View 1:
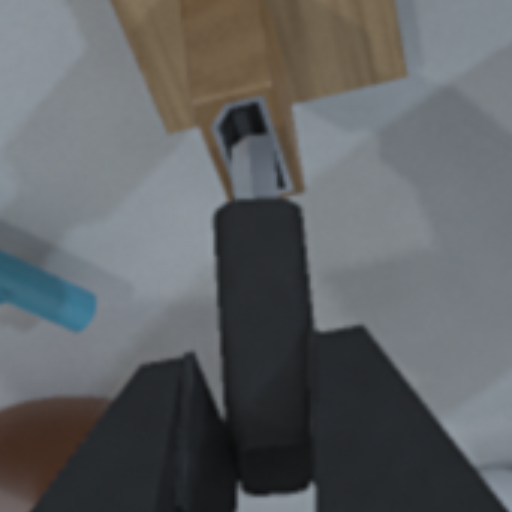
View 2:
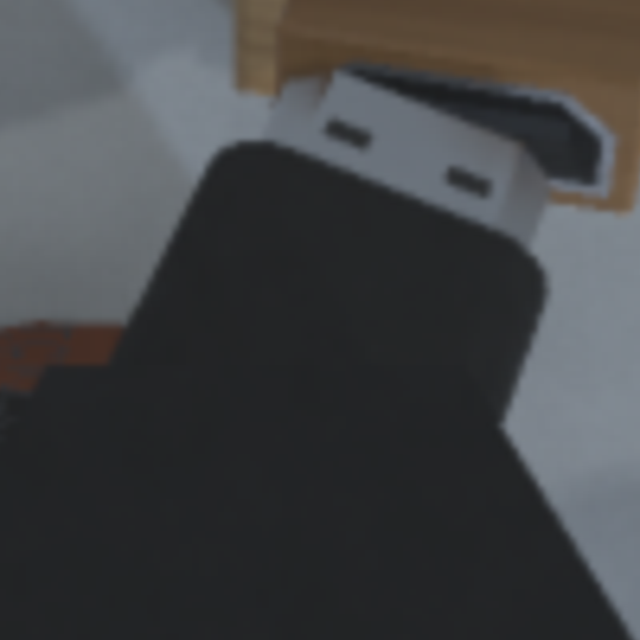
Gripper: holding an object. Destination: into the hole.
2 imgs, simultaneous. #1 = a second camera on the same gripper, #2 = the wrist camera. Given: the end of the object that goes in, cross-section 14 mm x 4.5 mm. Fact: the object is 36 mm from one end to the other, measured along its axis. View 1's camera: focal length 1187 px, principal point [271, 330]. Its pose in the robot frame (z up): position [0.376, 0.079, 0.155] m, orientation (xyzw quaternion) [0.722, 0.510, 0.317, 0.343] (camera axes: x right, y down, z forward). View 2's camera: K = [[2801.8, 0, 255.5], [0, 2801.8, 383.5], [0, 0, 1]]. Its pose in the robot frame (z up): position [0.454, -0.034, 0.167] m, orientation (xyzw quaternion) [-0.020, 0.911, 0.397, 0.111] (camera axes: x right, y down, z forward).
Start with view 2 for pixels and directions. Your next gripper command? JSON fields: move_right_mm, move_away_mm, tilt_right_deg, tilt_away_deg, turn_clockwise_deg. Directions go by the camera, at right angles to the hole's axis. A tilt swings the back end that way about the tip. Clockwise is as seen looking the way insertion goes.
{"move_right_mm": 1.6, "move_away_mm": 0.2, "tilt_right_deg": 5, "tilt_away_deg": 2, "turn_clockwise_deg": -12}
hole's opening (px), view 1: [250, 151]
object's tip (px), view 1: [252, 173]
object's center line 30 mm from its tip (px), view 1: [271, 416]
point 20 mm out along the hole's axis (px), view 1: [270, 295]
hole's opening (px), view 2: [455, 125]
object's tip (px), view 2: [418, 137]
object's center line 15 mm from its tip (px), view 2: [333, 336]
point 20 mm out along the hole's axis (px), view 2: [380, 417]
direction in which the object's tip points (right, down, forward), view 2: [0.30, -0.66, 0.69]
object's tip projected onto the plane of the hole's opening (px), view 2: [425, 114]
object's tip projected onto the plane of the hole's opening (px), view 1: [250, 161]
